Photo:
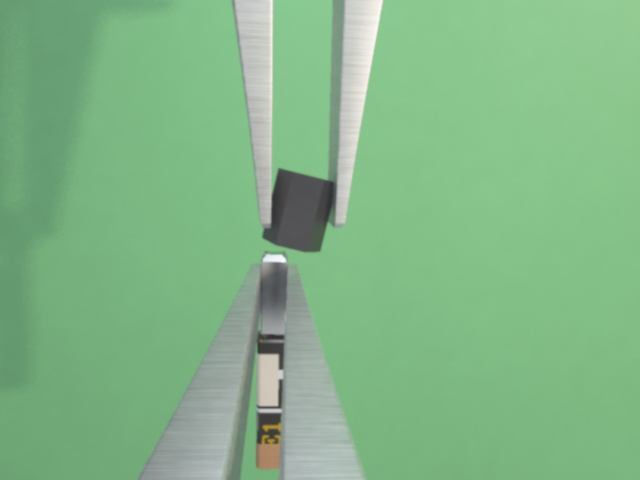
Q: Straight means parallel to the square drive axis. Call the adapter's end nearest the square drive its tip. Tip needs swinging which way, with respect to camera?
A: Away from the camera.
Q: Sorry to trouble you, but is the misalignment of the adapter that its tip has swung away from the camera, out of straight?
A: No
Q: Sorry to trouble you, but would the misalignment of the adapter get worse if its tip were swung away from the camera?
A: No
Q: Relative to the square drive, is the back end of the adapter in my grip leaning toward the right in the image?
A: Yes
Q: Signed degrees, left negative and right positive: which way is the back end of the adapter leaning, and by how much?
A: +13°
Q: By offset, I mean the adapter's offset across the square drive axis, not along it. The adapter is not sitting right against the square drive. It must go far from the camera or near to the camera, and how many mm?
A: Far from the camera, by 10 mm.
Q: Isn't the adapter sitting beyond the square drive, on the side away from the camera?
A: No
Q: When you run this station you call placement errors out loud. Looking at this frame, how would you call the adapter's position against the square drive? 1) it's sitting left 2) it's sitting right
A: 2
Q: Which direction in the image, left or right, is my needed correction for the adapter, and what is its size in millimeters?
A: Left, 6 mm
